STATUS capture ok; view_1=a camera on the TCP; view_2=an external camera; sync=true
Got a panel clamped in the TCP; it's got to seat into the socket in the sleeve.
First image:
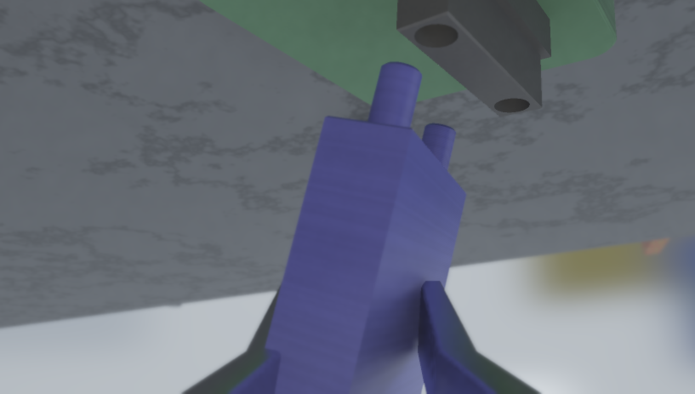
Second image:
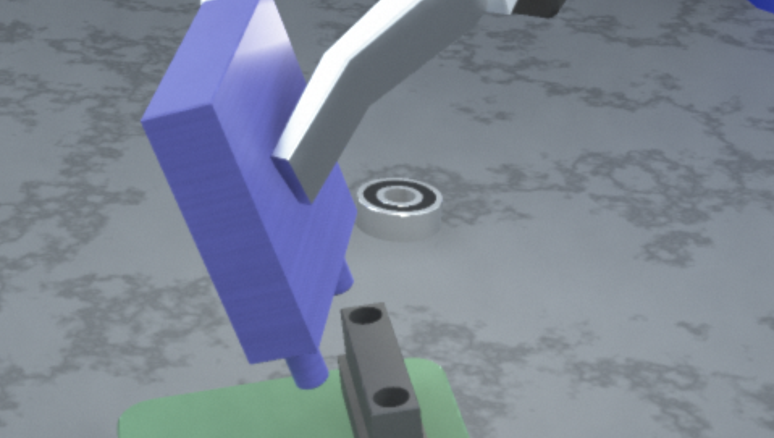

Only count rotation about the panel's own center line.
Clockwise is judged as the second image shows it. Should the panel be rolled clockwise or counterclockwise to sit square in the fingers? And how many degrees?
Clockwise, 20°
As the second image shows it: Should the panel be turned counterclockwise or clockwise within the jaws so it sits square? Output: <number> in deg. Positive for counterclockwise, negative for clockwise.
-20
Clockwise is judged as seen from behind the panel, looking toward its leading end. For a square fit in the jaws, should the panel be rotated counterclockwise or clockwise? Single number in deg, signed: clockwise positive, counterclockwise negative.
+20
